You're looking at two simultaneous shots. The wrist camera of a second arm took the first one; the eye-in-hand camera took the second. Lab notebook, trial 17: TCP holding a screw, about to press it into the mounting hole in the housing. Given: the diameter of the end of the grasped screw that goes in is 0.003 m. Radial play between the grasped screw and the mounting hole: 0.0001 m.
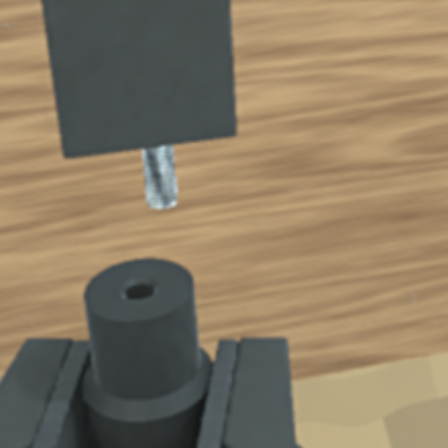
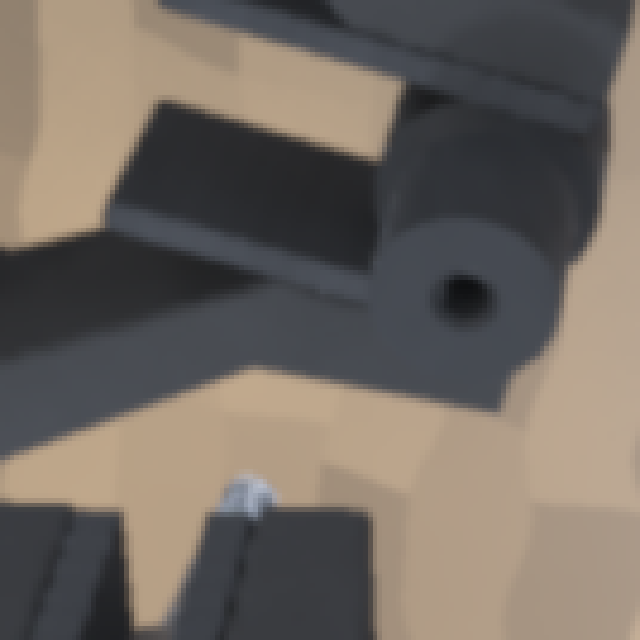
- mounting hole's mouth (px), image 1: [139, 288]
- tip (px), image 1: [162, 200]
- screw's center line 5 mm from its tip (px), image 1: [158, 157]
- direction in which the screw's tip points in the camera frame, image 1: [-0.02, 0.87, 0.49]
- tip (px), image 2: [251, 495]
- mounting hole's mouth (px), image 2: [464, 301]
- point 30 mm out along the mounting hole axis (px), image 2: [390, 625]
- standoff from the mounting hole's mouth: 16.4 mm
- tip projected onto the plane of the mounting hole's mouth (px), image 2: [304, 332]
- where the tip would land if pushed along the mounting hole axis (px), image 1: [175, 337]

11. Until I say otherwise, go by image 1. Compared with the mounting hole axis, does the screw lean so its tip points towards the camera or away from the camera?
away

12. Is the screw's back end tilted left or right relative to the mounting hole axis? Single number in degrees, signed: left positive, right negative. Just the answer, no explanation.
0

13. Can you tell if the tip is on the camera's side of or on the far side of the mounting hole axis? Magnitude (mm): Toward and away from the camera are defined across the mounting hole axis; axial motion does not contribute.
9.9 mm to the camera's side

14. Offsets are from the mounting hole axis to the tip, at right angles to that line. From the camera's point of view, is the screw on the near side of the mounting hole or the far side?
The near side.

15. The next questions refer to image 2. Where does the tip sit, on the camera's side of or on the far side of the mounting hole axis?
far side

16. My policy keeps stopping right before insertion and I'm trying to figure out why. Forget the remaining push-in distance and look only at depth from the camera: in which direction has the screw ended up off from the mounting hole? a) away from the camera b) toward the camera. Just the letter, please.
a
